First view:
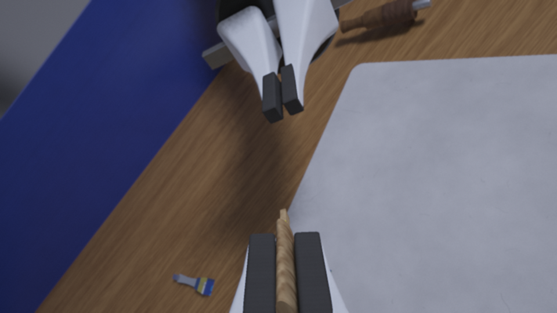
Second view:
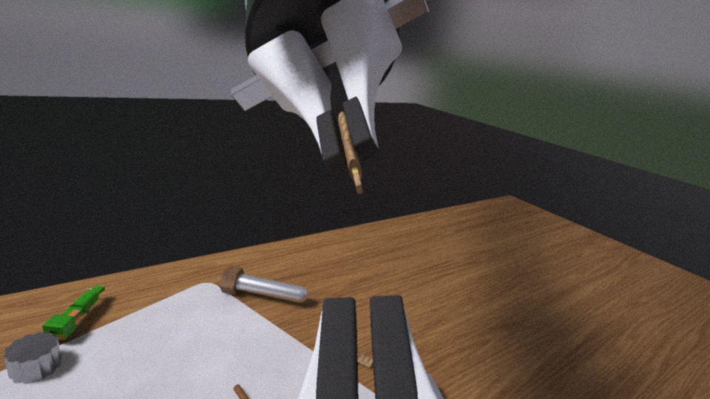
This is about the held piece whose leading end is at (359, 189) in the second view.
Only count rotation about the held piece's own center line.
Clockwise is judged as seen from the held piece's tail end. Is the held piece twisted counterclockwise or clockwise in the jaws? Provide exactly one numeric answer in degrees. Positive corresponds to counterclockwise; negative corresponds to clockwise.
17
